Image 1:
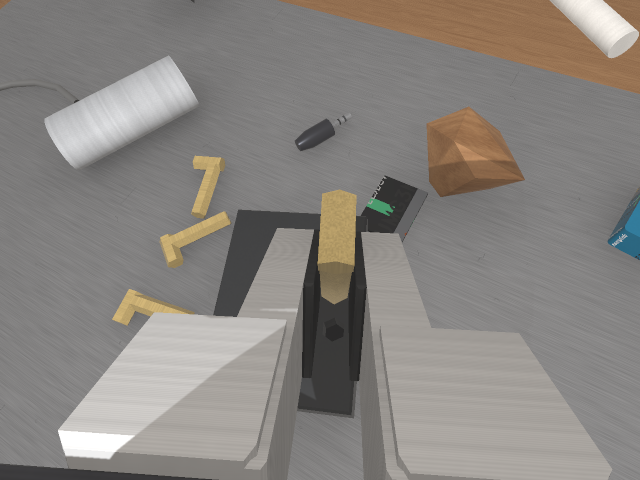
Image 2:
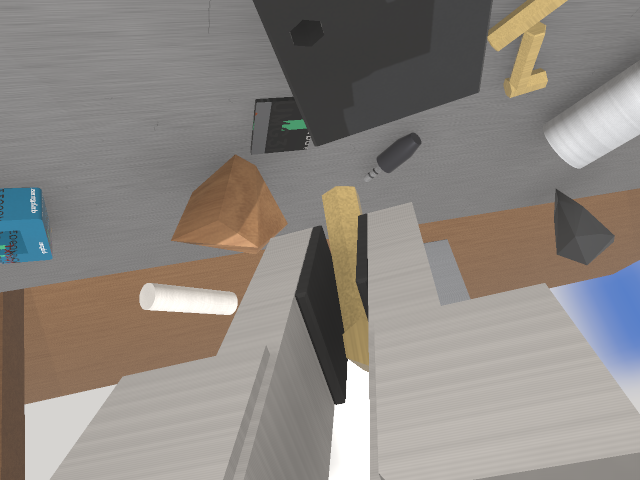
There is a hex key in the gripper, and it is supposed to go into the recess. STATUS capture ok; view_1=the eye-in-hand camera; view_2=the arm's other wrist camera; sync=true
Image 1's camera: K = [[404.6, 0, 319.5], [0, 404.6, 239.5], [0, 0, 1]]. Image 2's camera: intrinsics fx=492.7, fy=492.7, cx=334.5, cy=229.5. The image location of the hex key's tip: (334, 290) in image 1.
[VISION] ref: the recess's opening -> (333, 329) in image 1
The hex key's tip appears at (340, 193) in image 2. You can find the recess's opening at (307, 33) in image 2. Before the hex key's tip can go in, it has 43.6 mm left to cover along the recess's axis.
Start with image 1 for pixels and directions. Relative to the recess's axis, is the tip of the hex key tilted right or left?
left
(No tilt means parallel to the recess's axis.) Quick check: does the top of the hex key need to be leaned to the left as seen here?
Yes.
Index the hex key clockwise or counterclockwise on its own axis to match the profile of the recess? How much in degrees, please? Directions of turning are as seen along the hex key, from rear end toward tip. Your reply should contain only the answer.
clockwise, 3.2°
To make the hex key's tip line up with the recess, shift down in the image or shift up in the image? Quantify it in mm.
down, 0.5 mm
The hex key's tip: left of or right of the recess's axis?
right
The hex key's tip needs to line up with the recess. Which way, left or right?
left
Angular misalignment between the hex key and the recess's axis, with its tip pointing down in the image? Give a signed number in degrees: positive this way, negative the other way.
-3.9
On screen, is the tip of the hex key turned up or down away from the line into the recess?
up
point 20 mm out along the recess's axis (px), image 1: (328, 315)
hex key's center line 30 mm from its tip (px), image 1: (336, 252)
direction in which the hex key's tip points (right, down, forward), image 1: [0.02, 0.37, 0.93]
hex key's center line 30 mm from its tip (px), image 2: (366, 333)
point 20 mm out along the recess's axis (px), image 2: (327, 97)
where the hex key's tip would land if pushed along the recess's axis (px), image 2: (293, 41)
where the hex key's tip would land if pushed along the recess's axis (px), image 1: (343, 327)
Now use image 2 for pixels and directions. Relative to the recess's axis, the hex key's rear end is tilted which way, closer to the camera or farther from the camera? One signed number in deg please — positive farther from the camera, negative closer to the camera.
-3.2
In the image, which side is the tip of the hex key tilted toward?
Right
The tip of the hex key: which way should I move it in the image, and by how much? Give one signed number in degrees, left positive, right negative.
5.5°
